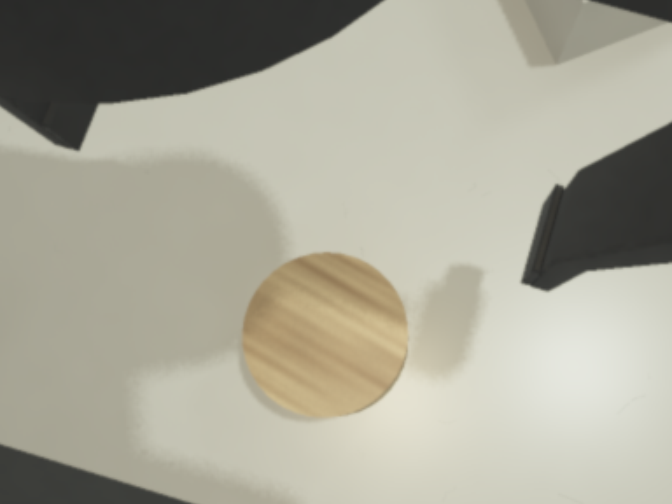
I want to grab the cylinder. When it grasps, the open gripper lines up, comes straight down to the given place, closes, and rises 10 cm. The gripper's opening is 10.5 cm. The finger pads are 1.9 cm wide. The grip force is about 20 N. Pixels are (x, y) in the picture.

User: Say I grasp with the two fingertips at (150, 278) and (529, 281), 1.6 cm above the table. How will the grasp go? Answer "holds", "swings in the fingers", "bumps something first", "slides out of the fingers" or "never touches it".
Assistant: holds
